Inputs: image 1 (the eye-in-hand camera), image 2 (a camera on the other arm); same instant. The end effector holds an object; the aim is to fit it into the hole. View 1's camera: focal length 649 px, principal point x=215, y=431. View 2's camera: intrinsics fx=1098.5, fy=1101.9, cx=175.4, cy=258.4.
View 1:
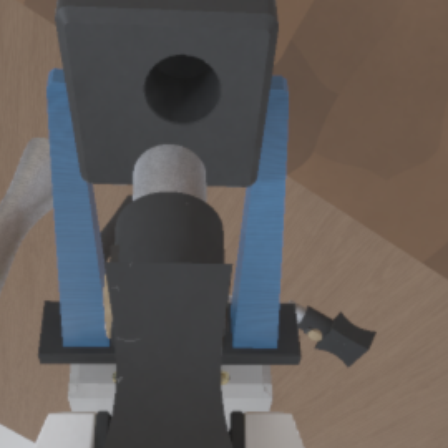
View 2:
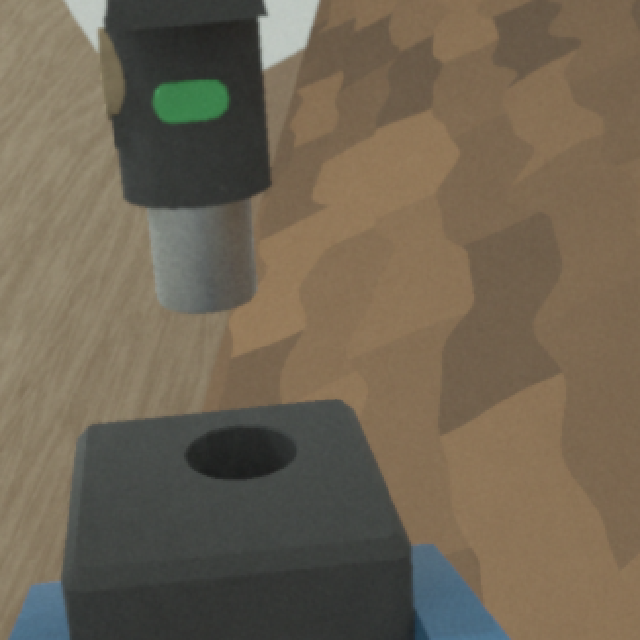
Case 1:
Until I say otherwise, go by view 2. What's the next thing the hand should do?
Shift the object 3 mm right. Then push it straight in.
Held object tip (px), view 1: x=170, y=172
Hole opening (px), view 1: x=182, y=91
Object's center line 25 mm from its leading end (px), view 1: x=169, y=281
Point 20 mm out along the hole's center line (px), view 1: x=183, y=163
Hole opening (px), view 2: x=241, y=451
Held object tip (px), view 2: x=207, y=296
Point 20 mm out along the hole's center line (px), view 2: x=228, y=313
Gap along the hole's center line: 23 mm
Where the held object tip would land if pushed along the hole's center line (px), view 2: x=222, y=452
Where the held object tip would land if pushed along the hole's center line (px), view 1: x=170, y=90
